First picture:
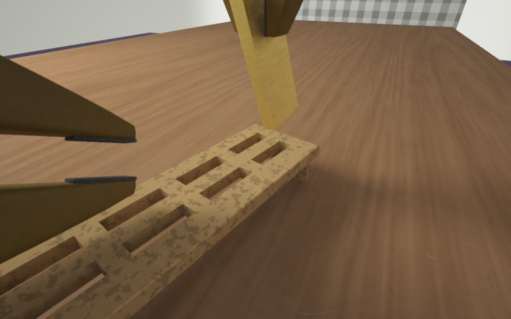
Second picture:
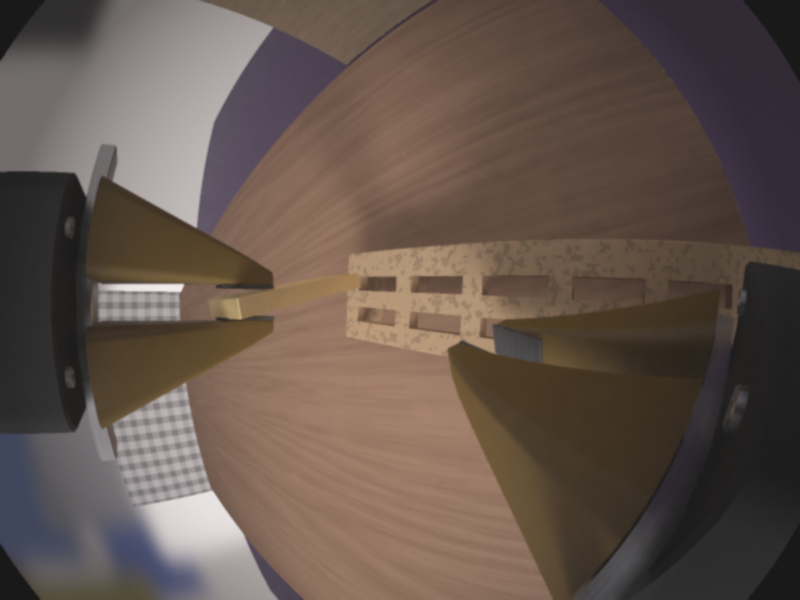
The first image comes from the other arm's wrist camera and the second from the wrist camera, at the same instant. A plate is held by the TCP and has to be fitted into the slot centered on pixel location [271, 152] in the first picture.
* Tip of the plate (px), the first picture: (281, 117)
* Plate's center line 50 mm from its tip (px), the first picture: (257, 5)
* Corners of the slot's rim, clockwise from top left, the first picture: (250, 159), (279, 140), (291, 145), (262, 165)
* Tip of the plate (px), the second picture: (339, 281)
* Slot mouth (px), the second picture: (376, 283)
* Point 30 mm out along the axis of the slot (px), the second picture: (324, 280)
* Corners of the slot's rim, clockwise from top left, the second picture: (359, 276), (396, 275), (396, 292), (358, 290)
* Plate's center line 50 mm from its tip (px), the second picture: (243, 303)
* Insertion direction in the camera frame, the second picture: [0.66, 0.00, 0.76]
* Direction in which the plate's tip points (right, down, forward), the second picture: [0.51, -0.19, 0.84]
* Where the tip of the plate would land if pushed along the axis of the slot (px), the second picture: (365, 283)
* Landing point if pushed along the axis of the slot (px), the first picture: (280, 146)

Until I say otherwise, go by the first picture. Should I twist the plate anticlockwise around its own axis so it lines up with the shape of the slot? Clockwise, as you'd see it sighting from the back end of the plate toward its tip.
No

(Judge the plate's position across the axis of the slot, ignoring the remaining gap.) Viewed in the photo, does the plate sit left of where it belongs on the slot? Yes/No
No

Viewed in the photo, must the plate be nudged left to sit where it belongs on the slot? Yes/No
Yes

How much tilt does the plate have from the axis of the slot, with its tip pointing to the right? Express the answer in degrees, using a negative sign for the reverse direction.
+15

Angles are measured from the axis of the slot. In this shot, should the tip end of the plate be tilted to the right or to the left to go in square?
It should be tilted to the left.

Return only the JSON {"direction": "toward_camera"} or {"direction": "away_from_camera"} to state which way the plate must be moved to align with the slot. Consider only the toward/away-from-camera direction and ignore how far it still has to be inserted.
{"direction": "toward_camera"}

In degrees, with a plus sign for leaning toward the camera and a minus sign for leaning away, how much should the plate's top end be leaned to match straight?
-3°

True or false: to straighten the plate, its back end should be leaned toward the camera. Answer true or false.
false
